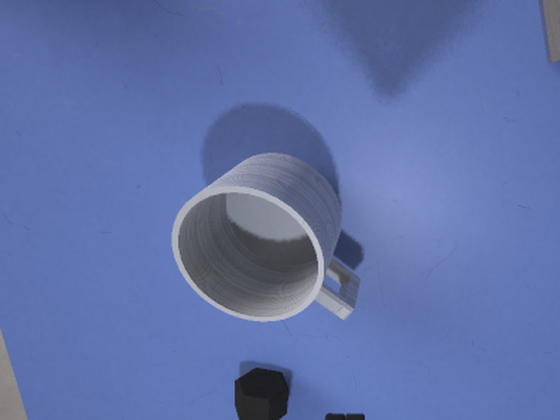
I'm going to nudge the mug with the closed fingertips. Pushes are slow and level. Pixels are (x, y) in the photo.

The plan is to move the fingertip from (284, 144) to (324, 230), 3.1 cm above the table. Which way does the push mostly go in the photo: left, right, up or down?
down

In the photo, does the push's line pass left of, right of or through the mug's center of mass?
Right of it

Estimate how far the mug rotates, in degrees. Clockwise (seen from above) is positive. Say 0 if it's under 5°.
26
